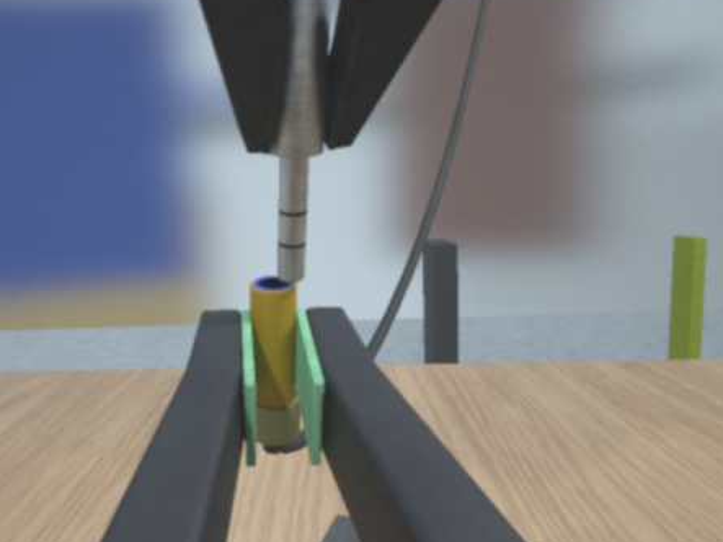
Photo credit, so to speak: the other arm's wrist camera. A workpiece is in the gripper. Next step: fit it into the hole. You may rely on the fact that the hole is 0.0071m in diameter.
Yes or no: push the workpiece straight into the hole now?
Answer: No. Swing the workpiece's back end 4° away from the camera, pivoting on its tip. Move the workpiece 4.2 mm left and 2.1 mm away from the camera. Then push it straight in.
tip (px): [290, 279]
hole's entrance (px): [273, 283]
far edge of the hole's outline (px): [273, 277]
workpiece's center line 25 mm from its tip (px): [293, 174]
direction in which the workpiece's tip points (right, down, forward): [0.02, 0.89, 0.45]
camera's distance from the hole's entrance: 14.0 cm
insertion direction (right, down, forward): [0.03, 0.92, 0.39]
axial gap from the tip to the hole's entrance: 1.8 mm
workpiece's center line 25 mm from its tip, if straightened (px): [292, 172]
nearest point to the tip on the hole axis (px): [273, 276]
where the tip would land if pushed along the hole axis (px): [290, 286]
